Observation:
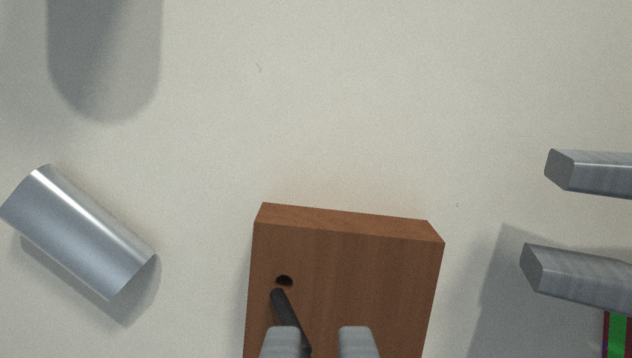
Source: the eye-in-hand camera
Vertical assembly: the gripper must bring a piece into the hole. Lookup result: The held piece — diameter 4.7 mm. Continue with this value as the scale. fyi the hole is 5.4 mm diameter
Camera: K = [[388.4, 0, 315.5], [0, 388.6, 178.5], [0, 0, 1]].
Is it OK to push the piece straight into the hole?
No. Tilt the piece's rear end 22° left and 3° closer to the camera, pivoting on its leading end. Move the piece 1.7 mm right and 2.5 mm closer to the camera. Then guide it straight in.
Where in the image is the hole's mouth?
(283, 283)
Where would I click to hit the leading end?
(276, 293)
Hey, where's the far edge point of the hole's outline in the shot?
(282, 291)
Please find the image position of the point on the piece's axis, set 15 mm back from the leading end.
(291, 325)
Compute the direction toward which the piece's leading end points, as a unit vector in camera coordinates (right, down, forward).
[-0.35, -0.33, 0.88]
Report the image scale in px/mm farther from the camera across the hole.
3.0
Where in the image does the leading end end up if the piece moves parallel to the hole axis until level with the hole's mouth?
(277, 290)
